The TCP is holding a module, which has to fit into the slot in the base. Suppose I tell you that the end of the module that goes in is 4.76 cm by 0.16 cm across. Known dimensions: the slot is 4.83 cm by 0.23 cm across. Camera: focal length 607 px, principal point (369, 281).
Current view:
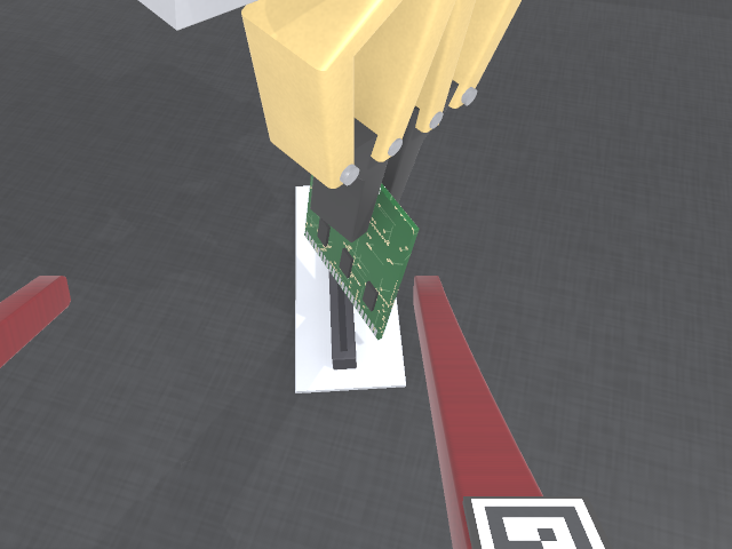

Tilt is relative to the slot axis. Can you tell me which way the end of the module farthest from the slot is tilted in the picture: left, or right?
Right
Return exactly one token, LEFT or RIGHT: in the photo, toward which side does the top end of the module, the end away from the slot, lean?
RIGHT
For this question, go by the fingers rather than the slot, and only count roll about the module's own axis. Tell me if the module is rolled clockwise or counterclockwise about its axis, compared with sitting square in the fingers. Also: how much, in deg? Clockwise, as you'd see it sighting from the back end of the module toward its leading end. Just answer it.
16° clockwise
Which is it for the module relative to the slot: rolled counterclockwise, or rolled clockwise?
Counterclockwise
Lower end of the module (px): (341, 284)
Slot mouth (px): (340, 288)
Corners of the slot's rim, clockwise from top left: (334, 233), (341, 232), (347, 351), (340, 351)
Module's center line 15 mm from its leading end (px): (346, 256)
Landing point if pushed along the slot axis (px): (341, 287)
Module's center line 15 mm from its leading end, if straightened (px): (339, 257)
